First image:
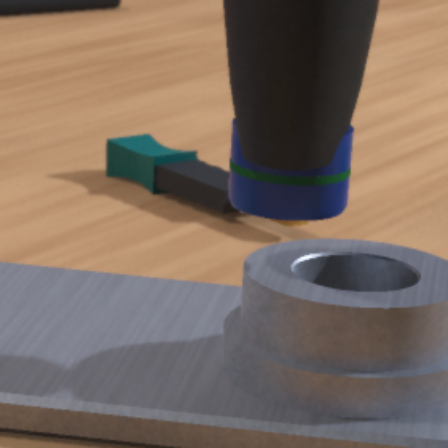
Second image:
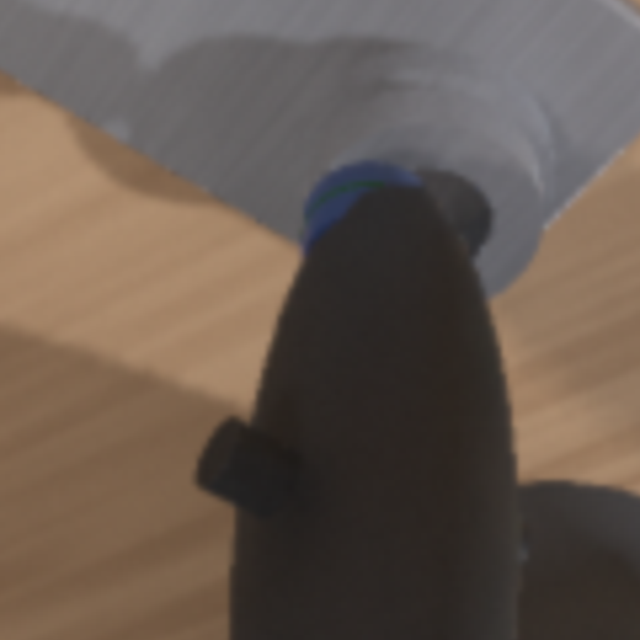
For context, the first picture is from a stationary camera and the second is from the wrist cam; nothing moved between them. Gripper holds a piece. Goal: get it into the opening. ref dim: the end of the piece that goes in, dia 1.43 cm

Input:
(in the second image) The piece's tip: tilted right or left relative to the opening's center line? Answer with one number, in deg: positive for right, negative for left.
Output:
0.0
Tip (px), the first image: [287, 205]
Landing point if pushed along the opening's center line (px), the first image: [283, 260]
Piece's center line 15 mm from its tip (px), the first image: [296, 78]
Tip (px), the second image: [370, 213]
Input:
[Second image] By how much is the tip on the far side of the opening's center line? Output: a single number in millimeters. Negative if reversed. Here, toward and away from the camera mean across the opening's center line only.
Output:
-6.7
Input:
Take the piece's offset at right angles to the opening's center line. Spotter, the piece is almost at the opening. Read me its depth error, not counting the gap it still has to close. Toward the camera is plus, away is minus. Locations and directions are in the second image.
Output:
+6.7 mm
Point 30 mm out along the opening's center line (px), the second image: [432, 403]
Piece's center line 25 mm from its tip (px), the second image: [369, 366]
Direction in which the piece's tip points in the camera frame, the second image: [0.00, -0.66, 0.75]
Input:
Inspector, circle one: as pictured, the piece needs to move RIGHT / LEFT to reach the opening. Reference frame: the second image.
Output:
Right
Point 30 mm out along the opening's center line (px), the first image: [378, 15]
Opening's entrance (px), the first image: [356, 271]
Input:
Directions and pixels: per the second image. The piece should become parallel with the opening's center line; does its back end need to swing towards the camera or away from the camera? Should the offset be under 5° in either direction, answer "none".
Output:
none
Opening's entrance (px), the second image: [425, 224]
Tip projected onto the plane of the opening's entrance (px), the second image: [370, 176]
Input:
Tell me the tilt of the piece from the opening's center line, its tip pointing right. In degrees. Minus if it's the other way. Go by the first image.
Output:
0.0
